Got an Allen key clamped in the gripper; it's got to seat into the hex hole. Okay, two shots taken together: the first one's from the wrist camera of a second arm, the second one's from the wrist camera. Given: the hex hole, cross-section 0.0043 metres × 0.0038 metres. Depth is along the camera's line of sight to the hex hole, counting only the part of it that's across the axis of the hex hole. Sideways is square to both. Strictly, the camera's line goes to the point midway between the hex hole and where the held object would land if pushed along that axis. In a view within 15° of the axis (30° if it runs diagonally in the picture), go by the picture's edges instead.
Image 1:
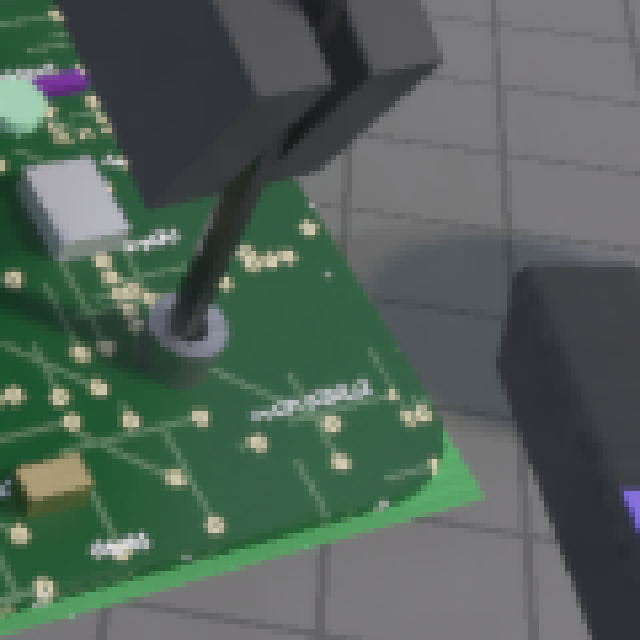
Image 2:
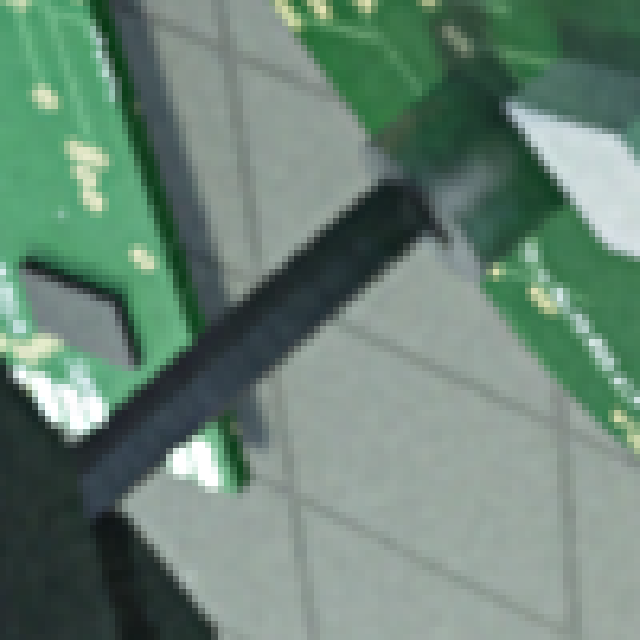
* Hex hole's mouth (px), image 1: (188, 324)
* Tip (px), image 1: (182, 324)
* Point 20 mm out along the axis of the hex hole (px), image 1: (254, 193)
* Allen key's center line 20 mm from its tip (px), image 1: (242, 187)
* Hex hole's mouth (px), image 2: (419, 213)
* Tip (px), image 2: (408, 204)
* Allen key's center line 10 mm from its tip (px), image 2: (243, 347)
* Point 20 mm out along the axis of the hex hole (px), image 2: (85, 501)
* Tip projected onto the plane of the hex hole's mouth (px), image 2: (411, 201)
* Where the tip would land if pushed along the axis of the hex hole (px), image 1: (182, 325)
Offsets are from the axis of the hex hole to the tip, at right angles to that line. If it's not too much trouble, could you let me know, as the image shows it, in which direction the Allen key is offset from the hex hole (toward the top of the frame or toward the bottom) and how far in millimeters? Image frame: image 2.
Toward the top of the frame, 0.6 mm
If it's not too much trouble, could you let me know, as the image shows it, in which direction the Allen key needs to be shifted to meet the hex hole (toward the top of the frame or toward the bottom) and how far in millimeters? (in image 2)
Toward the bottom of the frame, 0.6 mm
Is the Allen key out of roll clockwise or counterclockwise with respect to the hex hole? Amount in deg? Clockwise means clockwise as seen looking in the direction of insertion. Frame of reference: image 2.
Unclear from this view: probably between 10 degrees clockwise and 24 degrees counterclockwise. A closer look or another angle would help.
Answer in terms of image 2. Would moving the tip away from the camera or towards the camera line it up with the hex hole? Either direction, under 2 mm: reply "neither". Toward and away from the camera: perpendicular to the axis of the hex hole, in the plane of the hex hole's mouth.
neither
